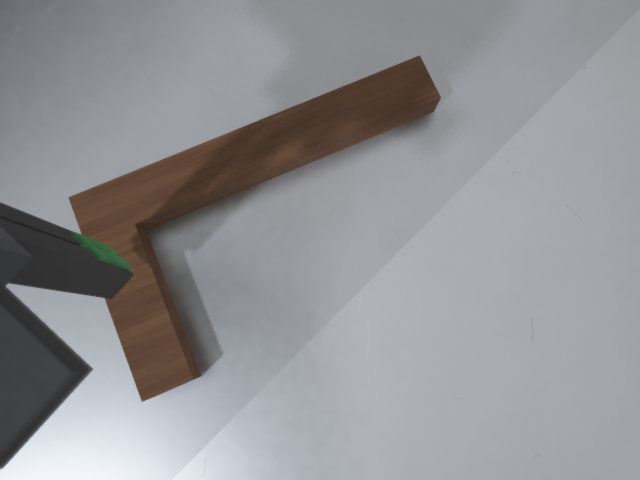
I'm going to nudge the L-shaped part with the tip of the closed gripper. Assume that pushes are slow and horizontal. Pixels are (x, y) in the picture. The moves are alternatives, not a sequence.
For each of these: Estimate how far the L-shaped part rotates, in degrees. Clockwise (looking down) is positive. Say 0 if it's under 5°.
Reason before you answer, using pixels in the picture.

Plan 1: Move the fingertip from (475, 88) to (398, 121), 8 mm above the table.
Center of mass: (226, 197)
Looking along the push, its line passes 1 mm right of the center of mass.
That leaves almost no lever to turn it.
Answer: 0

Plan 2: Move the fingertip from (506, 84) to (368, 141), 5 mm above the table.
Center of mass: (226, 197)
The line of the push goes through the center of mass.
That leaves almost no lever to turn it.
Answer: 0

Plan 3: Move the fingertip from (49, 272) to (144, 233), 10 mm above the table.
Center of mass: (226, 197)
Looking along the push, its line passes 1 mm right of the center of mass.
That leaves almost no lever to turn it.
Answer: 0

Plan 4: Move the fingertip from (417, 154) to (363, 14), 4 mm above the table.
Center of mass: (226, 197)
Looking along the push, its line passes 88 mm right of the center of mass.
Pushing on the right turns it counterclockwise.
Answer: -28

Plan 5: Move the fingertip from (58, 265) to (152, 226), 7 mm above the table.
Center of mass: (226, 197)
Looking along the push, its line passes 1 mm left of the center of mass.
That leaves almost no lever to turn it.
Answer: 0
